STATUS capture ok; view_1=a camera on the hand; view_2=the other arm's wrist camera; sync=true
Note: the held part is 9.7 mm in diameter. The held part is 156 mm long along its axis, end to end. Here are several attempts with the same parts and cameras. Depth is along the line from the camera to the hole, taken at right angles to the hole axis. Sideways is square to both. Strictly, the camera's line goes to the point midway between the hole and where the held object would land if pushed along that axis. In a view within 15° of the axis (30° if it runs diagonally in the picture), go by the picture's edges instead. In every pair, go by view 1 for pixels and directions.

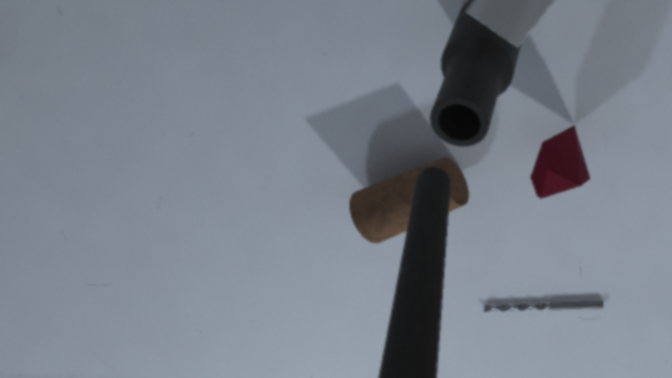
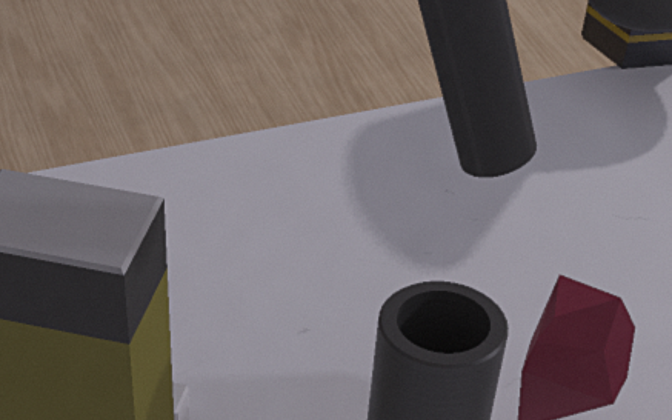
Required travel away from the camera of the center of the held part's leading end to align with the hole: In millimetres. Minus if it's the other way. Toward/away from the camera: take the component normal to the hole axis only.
-3.2
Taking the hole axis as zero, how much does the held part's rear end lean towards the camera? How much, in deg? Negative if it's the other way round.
19
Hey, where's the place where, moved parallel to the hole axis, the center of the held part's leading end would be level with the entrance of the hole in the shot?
[451, 128]

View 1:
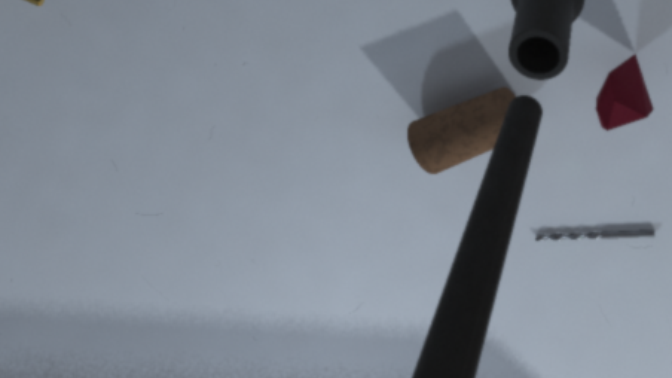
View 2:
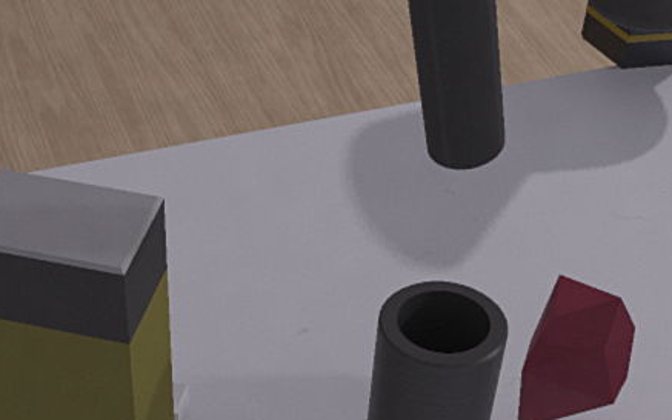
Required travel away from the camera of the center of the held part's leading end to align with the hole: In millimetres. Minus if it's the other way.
1.3
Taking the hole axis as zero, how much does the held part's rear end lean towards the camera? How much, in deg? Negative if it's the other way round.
13
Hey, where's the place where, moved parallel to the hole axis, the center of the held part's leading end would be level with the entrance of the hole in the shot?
[534, 51]

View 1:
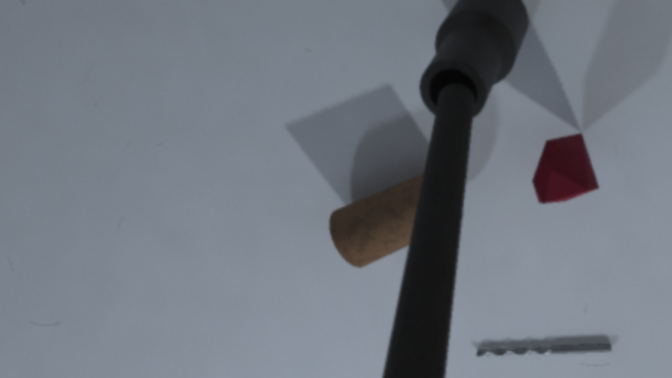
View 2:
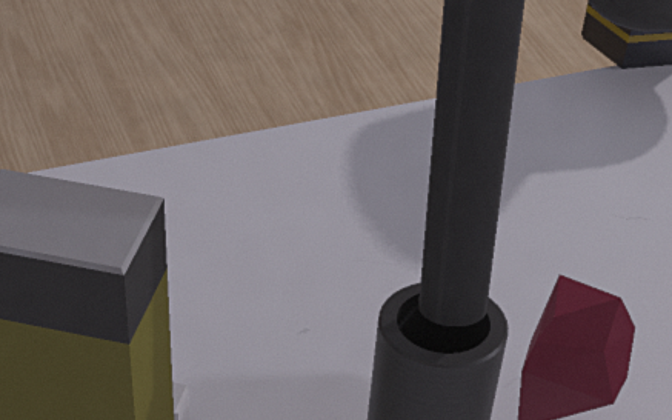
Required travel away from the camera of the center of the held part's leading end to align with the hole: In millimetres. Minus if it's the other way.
-1.1
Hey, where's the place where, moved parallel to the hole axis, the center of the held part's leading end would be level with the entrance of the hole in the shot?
[457, 98]

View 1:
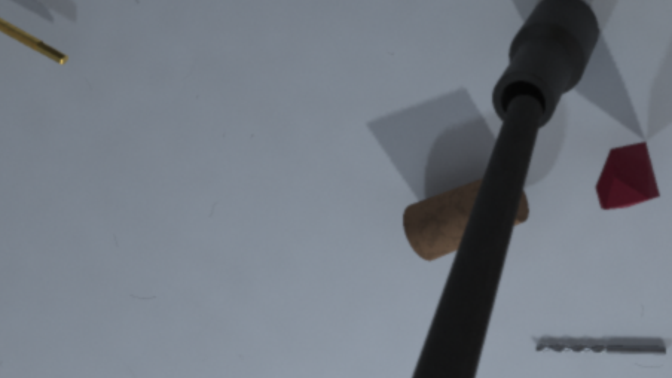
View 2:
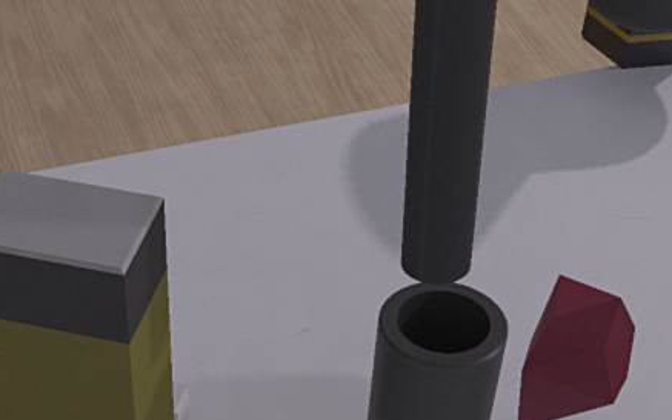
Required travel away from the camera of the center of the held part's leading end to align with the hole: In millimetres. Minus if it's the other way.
2.2
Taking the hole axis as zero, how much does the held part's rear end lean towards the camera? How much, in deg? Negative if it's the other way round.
3
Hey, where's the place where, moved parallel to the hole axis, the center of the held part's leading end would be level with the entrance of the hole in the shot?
[531, 99]

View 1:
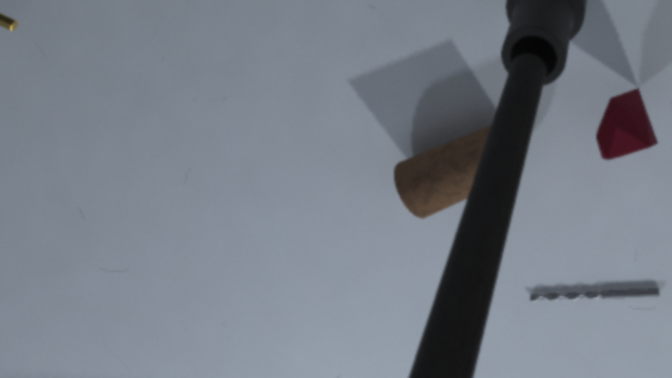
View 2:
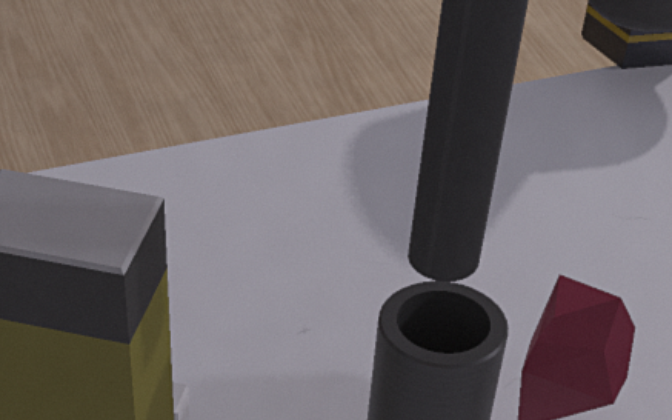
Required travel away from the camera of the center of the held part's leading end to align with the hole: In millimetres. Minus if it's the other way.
1.6
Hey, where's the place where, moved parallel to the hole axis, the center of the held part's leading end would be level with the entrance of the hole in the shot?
[533, 52]
